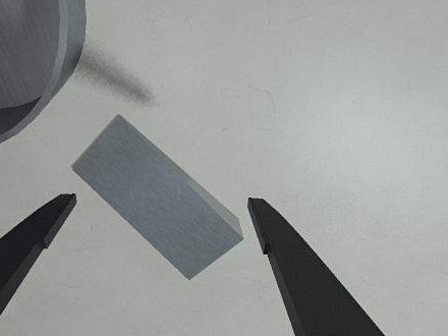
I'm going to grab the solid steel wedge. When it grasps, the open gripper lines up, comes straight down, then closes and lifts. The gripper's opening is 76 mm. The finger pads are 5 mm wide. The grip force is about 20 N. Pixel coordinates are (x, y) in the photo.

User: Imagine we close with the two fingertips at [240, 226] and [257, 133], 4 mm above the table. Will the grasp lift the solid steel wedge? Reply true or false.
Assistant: false
